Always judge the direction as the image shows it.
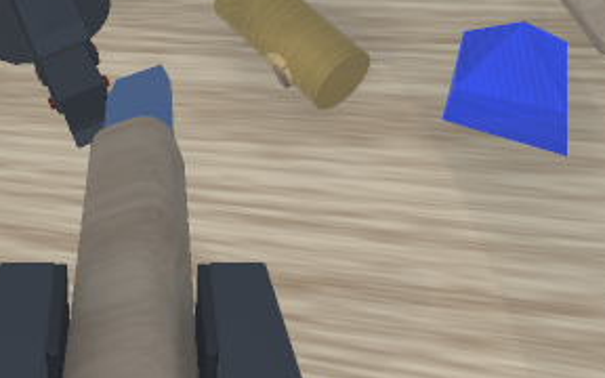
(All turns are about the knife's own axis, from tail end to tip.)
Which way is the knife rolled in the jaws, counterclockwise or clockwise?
Counterclockwise
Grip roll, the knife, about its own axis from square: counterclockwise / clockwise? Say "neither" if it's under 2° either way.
Counterclockwise
